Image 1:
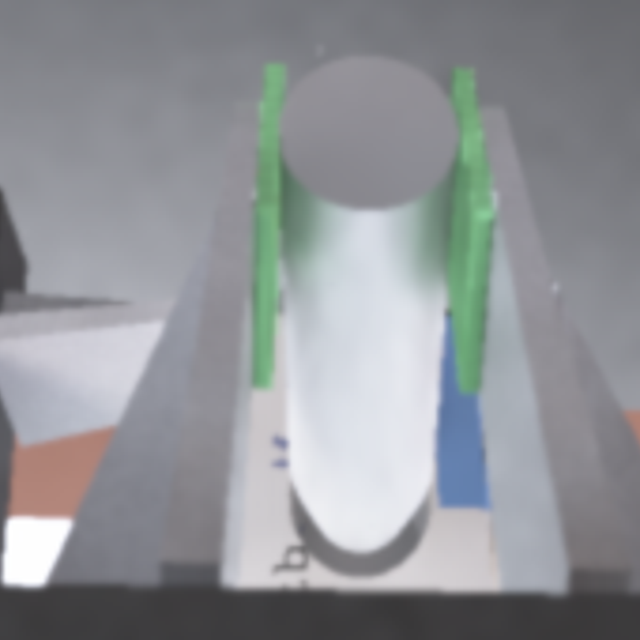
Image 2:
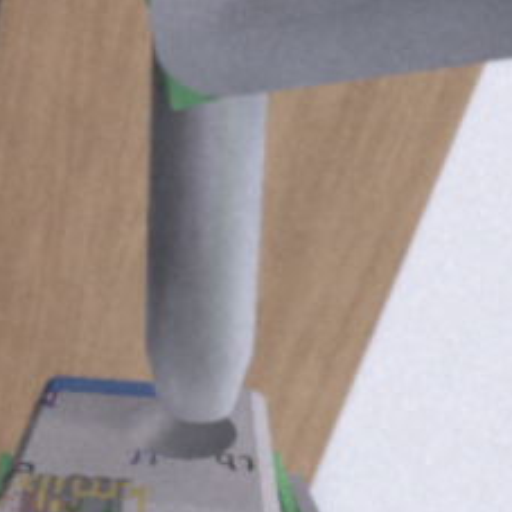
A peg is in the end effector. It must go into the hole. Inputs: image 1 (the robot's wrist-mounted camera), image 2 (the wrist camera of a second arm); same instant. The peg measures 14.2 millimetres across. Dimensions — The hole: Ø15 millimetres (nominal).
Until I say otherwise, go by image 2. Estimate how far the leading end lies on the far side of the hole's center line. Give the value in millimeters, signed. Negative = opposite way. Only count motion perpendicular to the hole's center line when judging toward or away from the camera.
-0.1
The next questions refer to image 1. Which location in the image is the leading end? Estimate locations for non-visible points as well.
(360, 497)
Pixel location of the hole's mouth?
(360, 496)
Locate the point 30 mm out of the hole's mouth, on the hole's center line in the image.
(364, 338)
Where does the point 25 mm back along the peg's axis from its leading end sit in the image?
(363, 364)
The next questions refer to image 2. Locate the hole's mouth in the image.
(180, 428)
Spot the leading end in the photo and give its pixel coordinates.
(195, 403)
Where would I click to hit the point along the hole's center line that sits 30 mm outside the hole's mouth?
(188, 213)
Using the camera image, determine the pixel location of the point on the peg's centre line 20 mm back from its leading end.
(201, 260)
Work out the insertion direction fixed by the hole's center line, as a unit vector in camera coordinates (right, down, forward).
[-0.01, 0.98, 0.22]
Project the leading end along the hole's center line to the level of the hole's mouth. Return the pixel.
(194, 430)
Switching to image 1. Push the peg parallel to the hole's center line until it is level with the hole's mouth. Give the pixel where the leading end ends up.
(359, 515)
